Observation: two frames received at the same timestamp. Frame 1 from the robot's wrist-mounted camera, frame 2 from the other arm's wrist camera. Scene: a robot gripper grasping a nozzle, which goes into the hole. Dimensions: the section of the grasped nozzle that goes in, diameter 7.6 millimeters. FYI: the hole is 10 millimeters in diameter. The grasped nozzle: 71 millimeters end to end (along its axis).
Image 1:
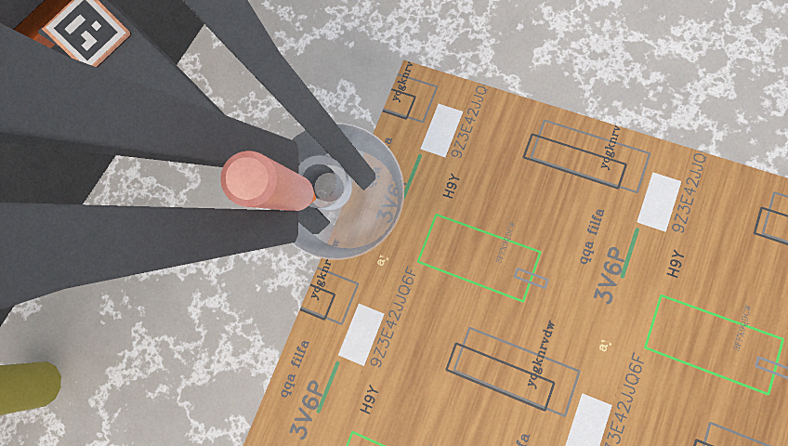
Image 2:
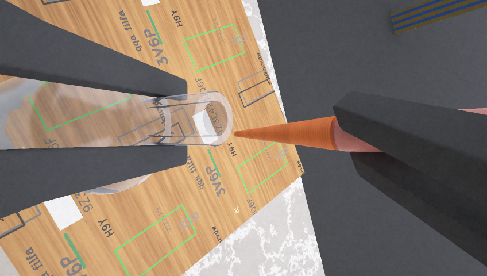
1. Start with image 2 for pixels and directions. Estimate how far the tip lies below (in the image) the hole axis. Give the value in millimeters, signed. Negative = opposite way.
4.4
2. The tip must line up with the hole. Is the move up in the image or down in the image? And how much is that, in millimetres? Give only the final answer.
up, 4.4 mm
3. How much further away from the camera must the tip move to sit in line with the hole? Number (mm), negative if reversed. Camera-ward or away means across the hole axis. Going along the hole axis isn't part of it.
-2.7
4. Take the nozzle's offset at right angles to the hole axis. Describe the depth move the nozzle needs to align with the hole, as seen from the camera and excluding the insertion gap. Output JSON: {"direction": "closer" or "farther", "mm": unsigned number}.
{"direction": "closer", "mm": 2.7}
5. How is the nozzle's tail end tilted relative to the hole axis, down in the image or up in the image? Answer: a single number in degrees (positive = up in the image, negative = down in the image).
0
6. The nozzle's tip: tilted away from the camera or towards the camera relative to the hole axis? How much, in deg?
0 deg
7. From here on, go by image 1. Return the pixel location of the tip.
[313, 198]
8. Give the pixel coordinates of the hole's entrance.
[319, 181]
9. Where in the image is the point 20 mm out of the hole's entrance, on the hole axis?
[309, 175]
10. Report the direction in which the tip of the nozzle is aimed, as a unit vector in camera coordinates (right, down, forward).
[-0.03, -0.01, 1.00]
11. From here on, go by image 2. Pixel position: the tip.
[235, 133]
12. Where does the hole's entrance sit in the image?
[215, 118]
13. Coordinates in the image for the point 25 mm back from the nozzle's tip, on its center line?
[320, 133]
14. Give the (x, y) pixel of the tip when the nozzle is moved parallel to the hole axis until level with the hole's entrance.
[223, 134]
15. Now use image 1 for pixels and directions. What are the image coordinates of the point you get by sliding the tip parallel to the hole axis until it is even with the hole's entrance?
[315, 198]
